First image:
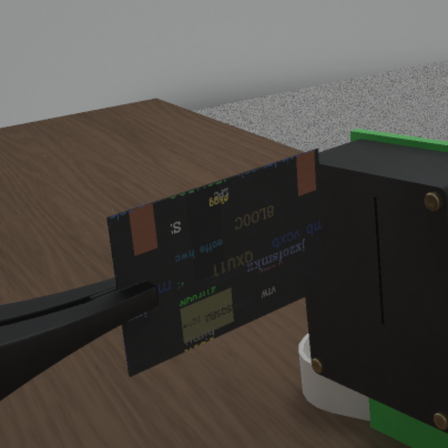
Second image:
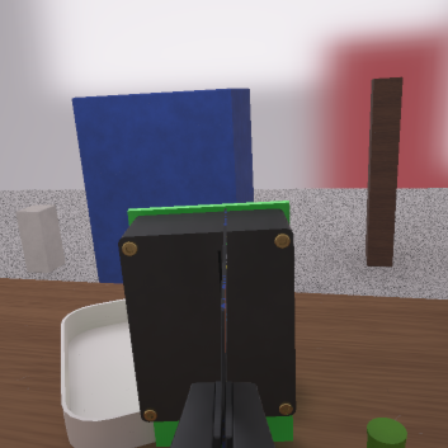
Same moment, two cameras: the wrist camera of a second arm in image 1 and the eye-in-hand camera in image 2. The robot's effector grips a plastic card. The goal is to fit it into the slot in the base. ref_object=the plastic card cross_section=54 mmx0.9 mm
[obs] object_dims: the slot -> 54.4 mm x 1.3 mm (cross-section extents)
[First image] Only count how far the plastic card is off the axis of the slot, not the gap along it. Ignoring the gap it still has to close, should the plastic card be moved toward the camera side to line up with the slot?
No

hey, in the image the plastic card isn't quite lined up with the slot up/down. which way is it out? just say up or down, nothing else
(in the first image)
up

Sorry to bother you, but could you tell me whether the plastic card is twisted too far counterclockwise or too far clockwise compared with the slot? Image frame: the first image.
Clockwise

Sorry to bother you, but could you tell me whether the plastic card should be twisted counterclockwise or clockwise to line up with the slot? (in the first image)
Counterclockwise

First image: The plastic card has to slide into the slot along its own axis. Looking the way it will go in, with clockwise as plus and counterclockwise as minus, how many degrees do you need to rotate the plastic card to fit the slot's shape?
-3°
